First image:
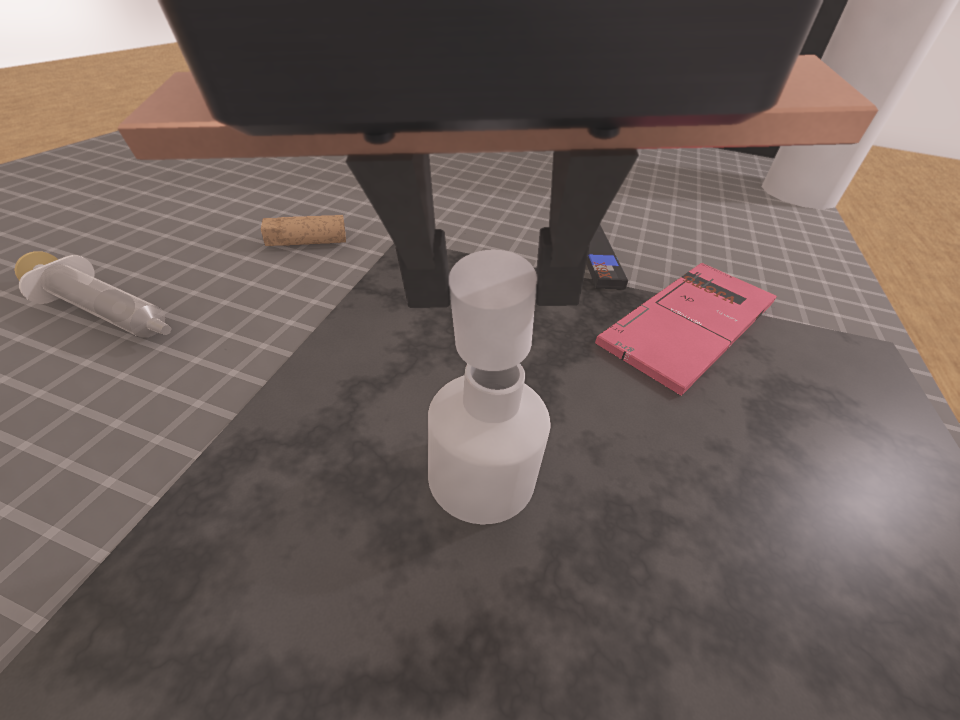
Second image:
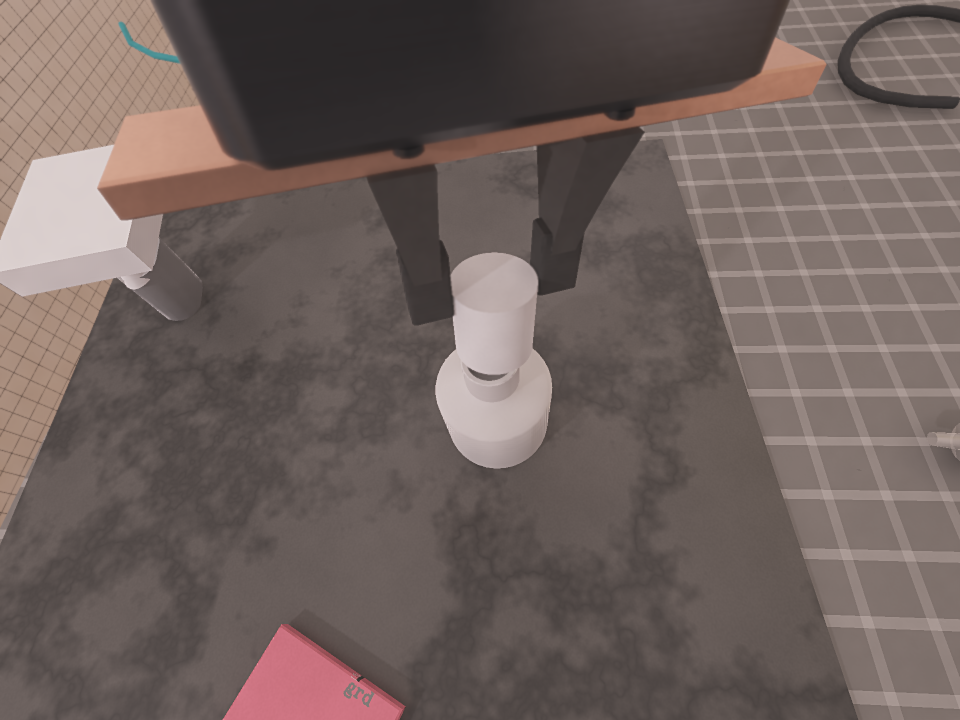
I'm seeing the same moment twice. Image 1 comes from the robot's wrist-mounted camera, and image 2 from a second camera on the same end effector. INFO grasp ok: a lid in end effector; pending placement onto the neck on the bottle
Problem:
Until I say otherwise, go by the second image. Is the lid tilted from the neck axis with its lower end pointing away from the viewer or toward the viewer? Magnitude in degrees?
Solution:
Toward, 11°
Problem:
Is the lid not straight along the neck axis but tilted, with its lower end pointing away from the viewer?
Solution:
No
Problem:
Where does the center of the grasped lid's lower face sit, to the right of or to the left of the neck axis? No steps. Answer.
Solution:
Right
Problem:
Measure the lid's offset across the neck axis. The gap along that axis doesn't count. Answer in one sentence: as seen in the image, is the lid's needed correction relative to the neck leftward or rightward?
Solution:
Its needed correction is leftward.
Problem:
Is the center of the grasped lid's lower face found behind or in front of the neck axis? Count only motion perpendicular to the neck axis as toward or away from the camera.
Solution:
In front
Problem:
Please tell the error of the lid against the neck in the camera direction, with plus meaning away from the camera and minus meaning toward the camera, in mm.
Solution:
-1 mm
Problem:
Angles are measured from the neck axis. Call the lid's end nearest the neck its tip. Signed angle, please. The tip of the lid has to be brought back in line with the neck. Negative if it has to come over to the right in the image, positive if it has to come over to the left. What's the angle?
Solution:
-4°
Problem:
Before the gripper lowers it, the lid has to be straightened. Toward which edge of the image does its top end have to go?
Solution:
Left
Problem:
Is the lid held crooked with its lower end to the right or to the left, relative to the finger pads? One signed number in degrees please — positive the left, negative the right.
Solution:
0
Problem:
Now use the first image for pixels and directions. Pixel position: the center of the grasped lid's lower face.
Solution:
(493, 341)
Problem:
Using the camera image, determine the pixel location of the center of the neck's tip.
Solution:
(495, 371)
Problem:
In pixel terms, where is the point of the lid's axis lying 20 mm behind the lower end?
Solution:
(492, 288)
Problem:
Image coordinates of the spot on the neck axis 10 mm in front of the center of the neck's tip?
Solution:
(498, 345)
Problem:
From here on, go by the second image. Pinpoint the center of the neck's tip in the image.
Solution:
(489, 358)
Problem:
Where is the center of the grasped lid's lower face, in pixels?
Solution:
(494, 344)
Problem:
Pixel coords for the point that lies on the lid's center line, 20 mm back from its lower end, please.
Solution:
(493, 292)
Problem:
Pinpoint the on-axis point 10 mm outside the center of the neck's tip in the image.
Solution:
(487, 342)
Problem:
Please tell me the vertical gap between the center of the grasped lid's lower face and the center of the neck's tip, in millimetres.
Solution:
10 mm
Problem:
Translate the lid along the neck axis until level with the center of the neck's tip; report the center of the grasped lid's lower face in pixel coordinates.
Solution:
(495, 361)
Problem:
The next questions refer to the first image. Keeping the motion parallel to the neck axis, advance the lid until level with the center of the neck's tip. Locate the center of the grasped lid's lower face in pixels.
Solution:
(490, 368)
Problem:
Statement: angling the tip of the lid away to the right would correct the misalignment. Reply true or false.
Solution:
false
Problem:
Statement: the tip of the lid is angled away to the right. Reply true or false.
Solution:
true
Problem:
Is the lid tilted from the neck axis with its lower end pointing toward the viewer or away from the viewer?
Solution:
Away
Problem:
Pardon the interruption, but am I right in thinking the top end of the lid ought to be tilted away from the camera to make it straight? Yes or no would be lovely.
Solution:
Yes
